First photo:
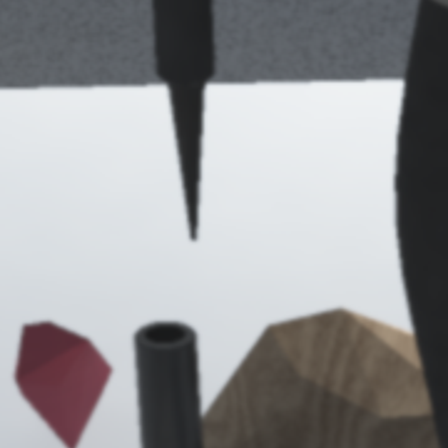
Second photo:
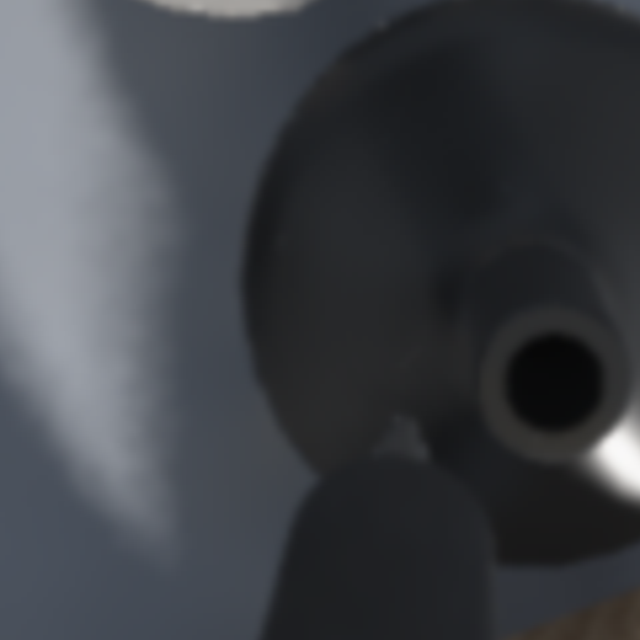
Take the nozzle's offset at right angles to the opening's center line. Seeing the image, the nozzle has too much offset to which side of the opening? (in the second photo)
The left
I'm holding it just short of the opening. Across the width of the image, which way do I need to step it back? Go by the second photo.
To the right.
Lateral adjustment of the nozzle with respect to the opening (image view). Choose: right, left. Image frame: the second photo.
Right
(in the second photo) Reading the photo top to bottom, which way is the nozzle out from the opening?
Toward the top
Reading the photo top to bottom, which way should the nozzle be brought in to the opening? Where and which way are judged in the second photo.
Toward the bottom
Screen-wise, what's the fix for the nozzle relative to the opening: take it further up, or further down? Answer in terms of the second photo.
Take it further down on the screen.
